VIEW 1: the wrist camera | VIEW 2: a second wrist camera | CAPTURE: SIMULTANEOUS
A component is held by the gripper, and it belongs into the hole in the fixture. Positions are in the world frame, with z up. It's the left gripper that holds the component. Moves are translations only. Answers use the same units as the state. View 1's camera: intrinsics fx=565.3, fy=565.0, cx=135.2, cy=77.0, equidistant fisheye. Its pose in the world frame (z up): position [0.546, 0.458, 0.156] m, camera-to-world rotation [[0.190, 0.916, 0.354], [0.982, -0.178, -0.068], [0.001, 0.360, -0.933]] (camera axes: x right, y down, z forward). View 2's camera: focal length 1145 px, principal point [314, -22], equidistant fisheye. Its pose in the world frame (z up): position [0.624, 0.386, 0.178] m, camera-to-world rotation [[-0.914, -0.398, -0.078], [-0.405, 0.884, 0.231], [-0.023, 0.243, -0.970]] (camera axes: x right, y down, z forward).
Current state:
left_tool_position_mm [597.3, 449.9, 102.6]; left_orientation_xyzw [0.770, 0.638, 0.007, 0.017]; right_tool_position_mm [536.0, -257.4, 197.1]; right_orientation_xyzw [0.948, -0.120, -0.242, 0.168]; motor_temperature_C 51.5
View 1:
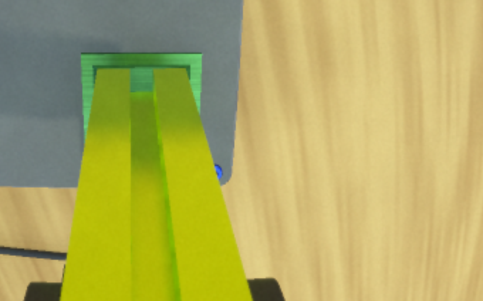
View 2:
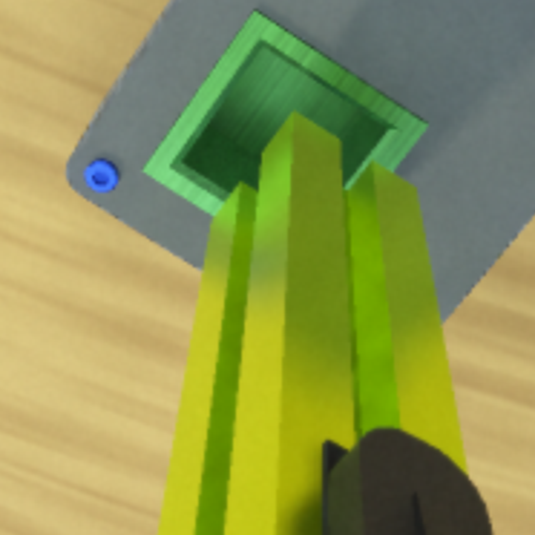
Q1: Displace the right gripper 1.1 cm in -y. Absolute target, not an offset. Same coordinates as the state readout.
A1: [536.0, -268.4, 197.1]
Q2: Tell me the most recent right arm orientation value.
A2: [0.948, -0.120, -0.242, 0.168]
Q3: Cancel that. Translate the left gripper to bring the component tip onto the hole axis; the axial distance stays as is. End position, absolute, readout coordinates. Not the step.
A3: [602.7, 449.0, 102.6]
